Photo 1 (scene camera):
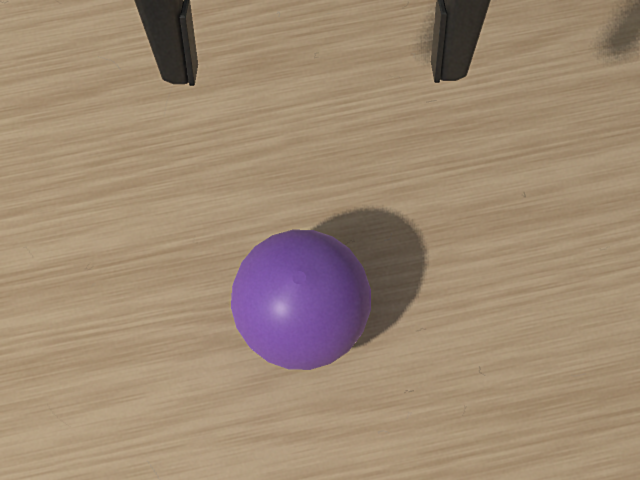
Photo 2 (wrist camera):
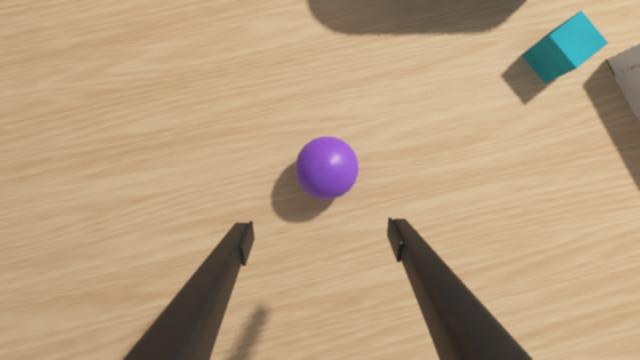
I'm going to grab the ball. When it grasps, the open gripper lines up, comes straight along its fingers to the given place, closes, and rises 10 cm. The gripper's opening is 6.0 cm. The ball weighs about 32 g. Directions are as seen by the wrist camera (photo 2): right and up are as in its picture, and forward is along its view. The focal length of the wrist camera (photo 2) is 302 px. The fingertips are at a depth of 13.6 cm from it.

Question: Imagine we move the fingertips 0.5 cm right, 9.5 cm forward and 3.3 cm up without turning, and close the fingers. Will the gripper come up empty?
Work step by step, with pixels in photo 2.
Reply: Open fingertips: (286, 165) and (365, 163)
Their height above the table: 1.7 cm
Way in: clear.
The fingers overlap it by 3.1 cm from their tips.
Width at the pads: 4.6 cm
Once gripped, the pads press on it head-on.
Weight: about 32 g
Center of mass: (326, 167)
The pads can hold that.
Answer: No.
